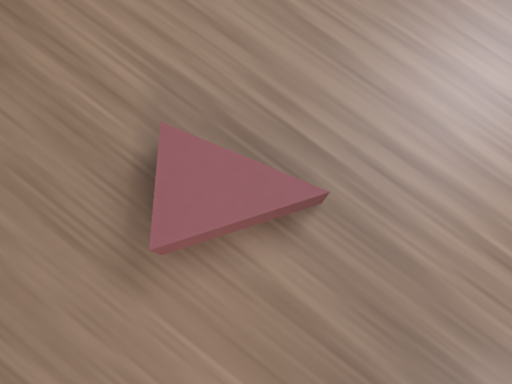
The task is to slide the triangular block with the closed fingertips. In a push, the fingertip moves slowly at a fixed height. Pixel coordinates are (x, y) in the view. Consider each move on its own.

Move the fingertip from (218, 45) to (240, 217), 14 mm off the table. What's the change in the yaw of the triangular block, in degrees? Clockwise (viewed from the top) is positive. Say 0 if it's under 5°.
32

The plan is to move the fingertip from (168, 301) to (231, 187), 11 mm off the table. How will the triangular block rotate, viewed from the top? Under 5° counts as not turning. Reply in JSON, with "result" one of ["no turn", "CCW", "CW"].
{"result": "no turn"}

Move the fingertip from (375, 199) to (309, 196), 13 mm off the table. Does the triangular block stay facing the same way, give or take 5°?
Yes
